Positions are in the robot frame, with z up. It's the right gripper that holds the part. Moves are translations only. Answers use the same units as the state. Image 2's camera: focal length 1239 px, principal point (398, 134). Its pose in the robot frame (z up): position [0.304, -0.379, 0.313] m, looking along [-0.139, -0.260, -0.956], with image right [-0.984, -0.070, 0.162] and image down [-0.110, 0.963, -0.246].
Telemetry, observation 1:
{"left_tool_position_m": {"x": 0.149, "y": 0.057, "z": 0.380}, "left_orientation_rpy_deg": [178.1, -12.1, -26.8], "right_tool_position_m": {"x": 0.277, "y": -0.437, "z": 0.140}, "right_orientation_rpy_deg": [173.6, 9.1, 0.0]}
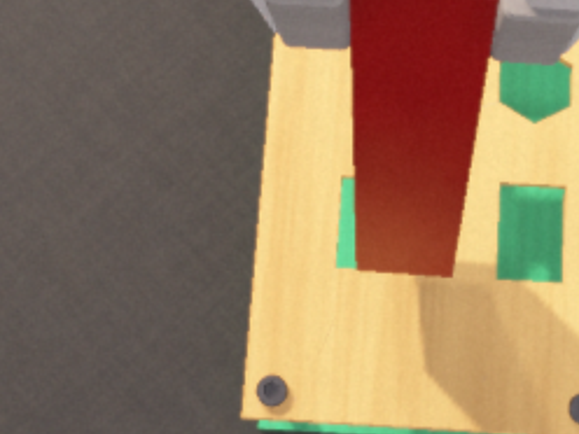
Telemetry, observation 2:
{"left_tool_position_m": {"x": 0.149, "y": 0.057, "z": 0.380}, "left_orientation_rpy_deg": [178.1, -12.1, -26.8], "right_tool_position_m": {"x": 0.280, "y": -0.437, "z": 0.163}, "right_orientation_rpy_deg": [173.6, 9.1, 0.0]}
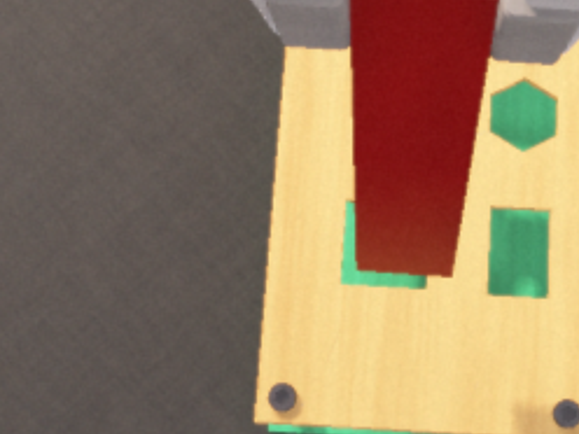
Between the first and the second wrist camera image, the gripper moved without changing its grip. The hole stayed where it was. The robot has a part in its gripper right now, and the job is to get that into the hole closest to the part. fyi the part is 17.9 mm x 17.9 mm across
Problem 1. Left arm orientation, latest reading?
[178.1, -12.1, -26.8]
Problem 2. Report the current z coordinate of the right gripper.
0.163 m
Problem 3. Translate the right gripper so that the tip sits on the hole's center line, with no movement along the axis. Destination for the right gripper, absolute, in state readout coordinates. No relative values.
{"x": 0.284, "y": -0.440, "z": 0.162}
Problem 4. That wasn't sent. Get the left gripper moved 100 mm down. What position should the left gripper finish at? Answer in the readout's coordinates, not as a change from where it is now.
{"x": 0.149, "y": 0.057, "z": 0.280}
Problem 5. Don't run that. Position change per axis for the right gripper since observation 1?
{"x": 0.003, "y": 0.000, "z": 0.023}
